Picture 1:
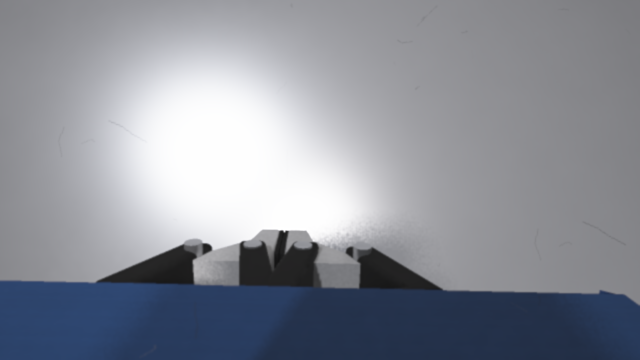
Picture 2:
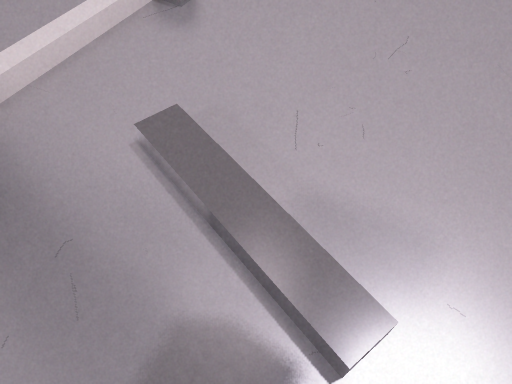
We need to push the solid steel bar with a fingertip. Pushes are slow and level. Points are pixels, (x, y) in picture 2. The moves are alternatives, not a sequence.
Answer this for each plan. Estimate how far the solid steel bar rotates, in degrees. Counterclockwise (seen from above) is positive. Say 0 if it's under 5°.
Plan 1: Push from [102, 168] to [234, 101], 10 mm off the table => -36
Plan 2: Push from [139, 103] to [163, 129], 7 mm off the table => 0
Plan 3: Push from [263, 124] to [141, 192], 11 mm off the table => 39
